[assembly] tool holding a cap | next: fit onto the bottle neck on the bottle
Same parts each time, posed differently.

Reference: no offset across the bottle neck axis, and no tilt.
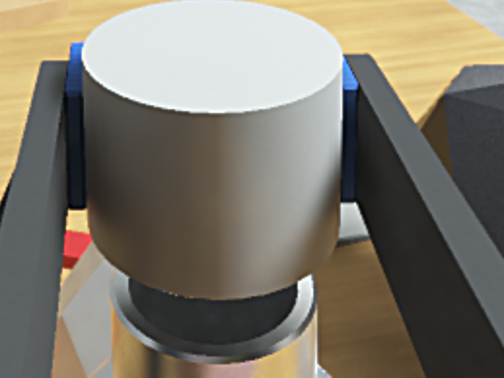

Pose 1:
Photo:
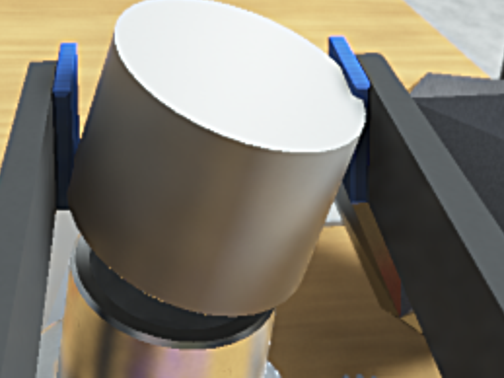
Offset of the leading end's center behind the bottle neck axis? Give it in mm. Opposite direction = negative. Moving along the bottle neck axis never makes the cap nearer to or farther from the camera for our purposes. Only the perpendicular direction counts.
2.1
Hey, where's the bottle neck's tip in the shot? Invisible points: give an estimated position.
(174, 263)
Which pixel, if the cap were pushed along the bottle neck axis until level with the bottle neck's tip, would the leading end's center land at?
(180, 252)

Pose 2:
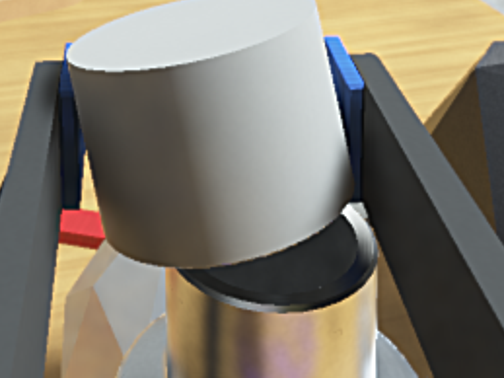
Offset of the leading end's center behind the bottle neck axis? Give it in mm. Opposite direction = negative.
-0.8
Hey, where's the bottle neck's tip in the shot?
(269, 234)
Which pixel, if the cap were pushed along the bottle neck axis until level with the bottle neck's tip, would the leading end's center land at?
(228, 236)

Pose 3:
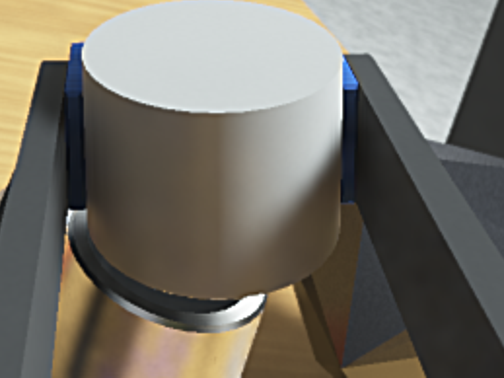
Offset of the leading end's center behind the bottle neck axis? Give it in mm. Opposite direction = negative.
1.4
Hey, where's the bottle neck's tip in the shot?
(169, 249)
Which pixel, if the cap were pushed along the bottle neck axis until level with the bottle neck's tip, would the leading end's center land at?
(198, 254)

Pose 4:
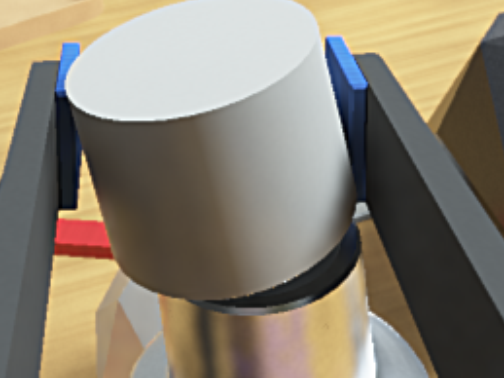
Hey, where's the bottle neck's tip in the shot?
(254, 236)
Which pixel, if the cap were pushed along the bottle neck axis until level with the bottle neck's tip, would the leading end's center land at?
(235, 238)

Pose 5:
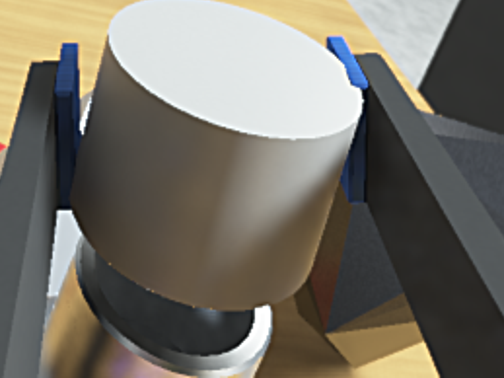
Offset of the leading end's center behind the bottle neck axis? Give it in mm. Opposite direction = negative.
2.1
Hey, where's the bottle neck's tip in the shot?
(175, 280)
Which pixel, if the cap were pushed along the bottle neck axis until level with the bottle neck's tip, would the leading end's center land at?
(169, 264)

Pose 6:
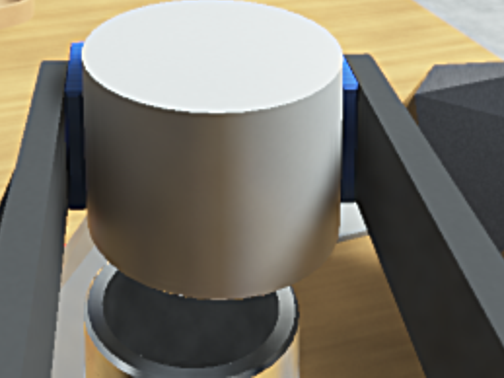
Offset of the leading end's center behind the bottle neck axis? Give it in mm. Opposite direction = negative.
4.9
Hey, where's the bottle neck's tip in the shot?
(190, 300)
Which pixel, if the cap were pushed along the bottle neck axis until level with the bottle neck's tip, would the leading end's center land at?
(212, 274)

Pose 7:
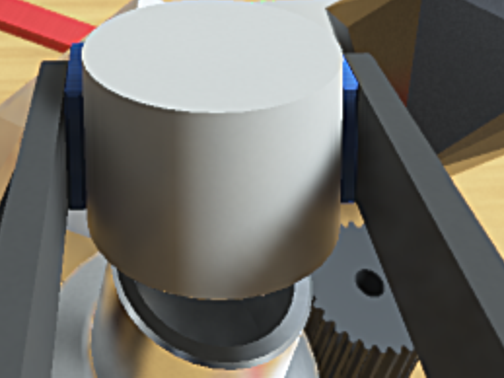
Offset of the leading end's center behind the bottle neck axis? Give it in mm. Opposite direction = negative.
1.0
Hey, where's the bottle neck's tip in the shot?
(212, 262)
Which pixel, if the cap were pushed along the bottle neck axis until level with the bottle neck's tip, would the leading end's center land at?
(201, 250)
